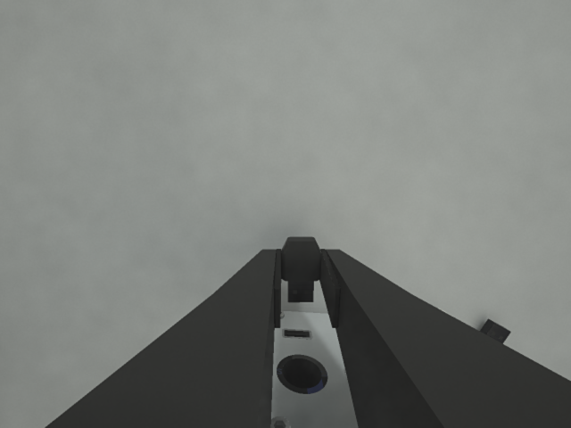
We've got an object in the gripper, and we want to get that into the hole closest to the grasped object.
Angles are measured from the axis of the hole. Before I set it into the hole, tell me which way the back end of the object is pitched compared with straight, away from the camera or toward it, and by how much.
Toward the camera by 7°

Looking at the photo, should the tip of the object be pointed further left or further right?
It should be pointed further left.
